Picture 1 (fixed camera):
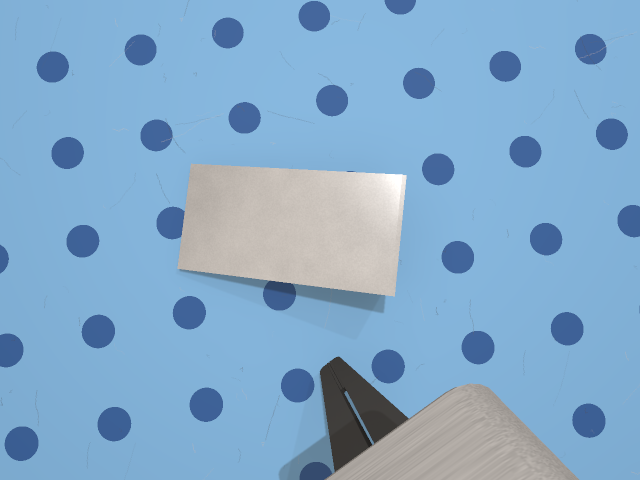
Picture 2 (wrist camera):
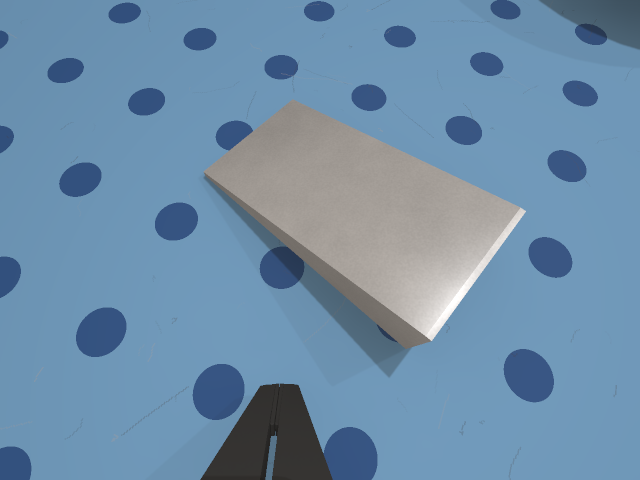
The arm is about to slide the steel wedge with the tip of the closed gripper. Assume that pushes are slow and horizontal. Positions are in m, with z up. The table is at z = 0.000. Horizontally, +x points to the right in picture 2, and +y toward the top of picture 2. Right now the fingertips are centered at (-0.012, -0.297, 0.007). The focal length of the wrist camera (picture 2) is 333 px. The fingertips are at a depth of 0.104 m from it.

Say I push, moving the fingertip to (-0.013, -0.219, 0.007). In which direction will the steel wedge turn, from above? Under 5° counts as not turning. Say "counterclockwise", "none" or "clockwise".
clockwise
